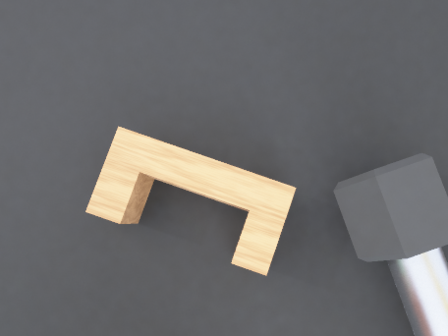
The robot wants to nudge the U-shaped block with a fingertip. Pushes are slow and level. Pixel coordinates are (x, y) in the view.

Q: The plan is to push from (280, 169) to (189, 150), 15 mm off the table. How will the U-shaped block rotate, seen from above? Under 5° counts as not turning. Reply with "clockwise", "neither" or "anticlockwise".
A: neither
